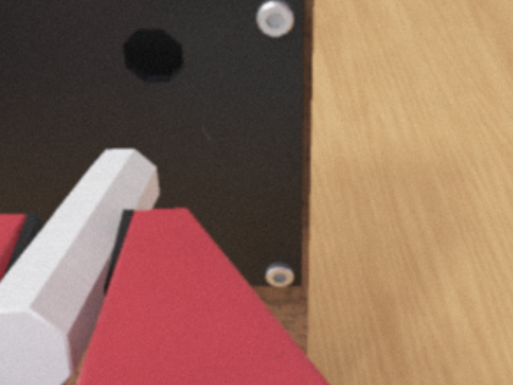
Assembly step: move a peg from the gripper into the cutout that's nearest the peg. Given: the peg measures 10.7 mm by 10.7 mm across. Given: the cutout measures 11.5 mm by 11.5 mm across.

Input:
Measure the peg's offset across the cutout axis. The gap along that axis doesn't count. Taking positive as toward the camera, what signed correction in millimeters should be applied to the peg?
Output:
+2.7 mm
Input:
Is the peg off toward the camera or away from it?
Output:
away
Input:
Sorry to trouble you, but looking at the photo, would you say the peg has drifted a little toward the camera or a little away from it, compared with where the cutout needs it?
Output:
away
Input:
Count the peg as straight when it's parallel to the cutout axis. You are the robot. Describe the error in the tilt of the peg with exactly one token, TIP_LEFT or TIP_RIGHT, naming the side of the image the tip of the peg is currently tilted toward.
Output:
TIP_RIGHT
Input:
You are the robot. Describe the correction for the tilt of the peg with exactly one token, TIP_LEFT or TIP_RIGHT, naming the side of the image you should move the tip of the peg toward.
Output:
TIP_LEFT
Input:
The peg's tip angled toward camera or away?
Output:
away
